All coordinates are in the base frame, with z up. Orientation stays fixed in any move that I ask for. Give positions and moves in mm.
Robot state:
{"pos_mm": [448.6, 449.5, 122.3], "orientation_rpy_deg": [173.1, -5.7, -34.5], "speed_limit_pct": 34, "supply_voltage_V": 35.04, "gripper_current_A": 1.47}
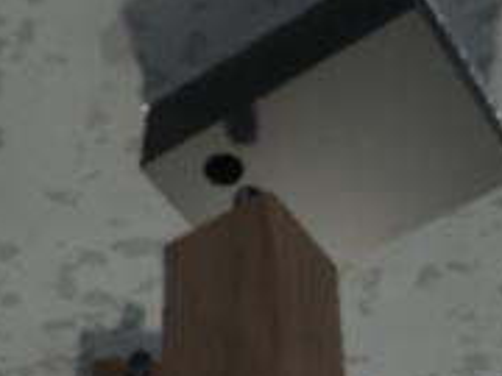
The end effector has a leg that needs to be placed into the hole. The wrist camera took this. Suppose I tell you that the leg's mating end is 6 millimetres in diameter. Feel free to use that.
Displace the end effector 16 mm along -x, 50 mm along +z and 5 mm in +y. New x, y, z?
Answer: [432.6, 454.5, 172.3]
